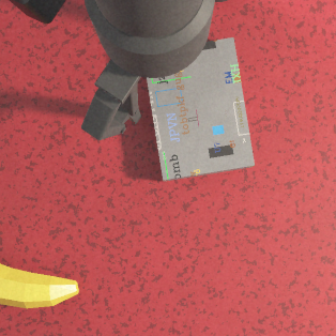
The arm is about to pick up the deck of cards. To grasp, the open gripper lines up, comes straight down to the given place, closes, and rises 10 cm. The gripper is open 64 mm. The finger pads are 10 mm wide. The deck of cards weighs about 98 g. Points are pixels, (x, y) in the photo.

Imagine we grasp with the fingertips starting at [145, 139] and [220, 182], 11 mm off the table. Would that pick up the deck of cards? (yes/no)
no
